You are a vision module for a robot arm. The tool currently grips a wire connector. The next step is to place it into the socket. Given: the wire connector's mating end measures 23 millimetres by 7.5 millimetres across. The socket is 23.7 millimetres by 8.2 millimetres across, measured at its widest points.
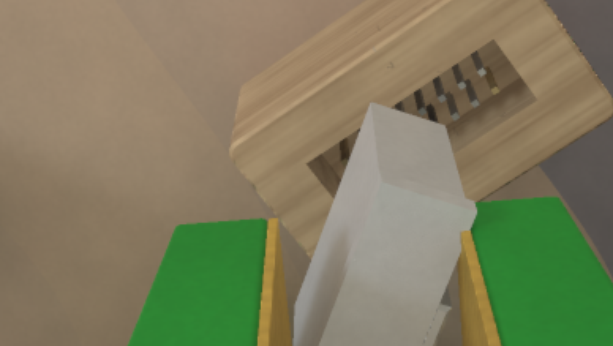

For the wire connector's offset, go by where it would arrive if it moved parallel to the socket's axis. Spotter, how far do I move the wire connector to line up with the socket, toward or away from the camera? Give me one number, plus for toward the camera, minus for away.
+3.8 mm

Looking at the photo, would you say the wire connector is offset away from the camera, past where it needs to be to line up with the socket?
Yes

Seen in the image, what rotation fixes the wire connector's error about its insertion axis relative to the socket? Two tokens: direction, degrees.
clockwise 35.4

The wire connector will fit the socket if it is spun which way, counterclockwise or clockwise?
clockwise

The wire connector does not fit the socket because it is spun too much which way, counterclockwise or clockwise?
counterclockwise

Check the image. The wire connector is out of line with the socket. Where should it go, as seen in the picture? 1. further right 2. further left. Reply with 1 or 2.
1

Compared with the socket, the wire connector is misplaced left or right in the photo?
Left

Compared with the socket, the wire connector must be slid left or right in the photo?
Right
